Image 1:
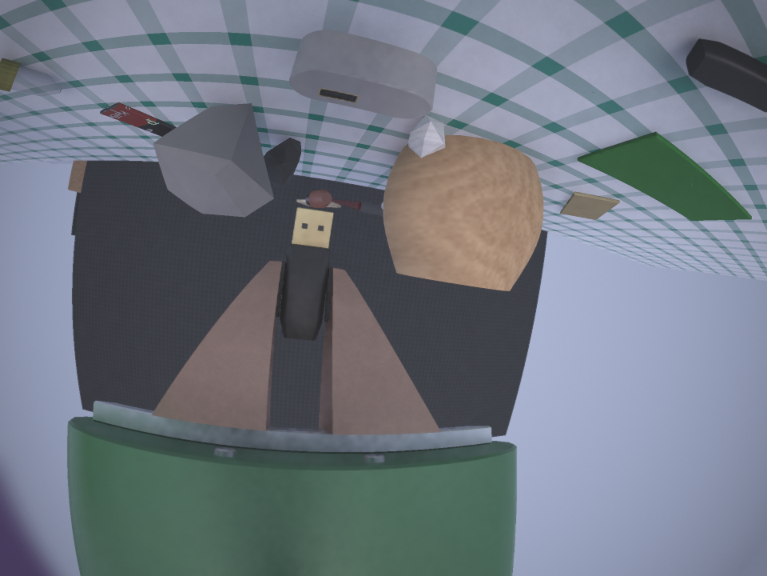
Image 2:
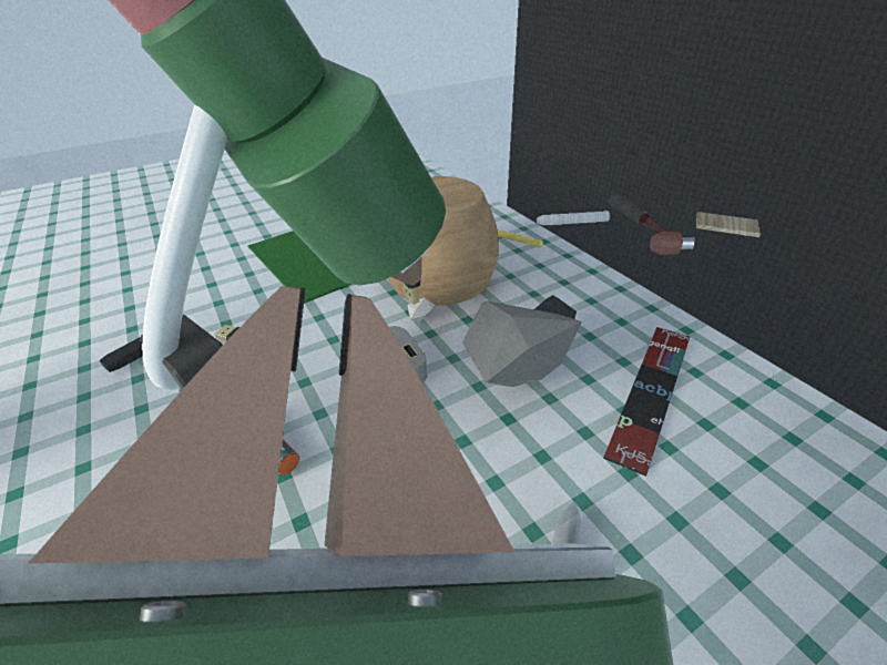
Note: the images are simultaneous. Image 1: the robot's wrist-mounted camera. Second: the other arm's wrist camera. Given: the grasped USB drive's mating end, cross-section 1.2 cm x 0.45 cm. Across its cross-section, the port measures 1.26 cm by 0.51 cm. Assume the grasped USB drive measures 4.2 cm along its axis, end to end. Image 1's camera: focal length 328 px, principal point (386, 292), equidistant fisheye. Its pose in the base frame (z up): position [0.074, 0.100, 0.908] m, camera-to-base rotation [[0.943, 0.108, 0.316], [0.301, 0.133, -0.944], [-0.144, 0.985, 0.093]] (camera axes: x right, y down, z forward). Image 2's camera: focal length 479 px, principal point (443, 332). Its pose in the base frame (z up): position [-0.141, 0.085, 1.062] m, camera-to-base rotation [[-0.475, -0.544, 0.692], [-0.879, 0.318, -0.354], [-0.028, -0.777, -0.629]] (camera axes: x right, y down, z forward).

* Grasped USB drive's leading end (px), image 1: (315, 210)
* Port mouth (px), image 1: (338, 95)
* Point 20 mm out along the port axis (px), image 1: (327, 148)
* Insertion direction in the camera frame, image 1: [0.14, -0.99, -0.09]
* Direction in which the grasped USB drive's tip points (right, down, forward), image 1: [0.14, -0.99, -0.09]
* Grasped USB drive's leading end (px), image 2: (411, 299)
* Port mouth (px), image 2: (409, 350)
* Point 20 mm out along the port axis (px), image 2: (407, 327)
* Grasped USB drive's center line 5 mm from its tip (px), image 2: (411, 292)
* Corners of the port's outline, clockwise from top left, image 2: (402, 346), (409, 344), (417, 355), (410, 357)
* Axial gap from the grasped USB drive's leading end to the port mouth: 40 mm
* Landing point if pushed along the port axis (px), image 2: (416, 348)
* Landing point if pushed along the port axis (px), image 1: (335, 100)

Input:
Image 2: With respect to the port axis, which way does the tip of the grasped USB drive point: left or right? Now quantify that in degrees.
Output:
0.0 degrees

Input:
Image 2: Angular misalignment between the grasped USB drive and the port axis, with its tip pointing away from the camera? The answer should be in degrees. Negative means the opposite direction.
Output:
0.0

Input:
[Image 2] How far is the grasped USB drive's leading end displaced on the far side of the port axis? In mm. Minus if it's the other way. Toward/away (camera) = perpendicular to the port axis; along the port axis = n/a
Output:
+2

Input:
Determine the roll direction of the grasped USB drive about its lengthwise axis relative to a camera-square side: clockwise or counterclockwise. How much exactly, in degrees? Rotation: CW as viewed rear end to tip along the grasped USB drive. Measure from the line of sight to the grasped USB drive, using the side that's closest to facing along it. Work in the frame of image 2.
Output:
24.3 degrees counterclockwise

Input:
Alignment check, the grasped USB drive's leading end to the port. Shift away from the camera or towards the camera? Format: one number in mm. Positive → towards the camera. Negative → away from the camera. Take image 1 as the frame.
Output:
+5

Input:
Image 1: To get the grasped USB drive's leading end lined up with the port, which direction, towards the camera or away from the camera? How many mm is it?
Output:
5 mm towards

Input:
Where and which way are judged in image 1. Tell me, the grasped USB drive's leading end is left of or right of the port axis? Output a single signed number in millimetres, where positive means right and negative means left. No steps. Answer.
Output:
0
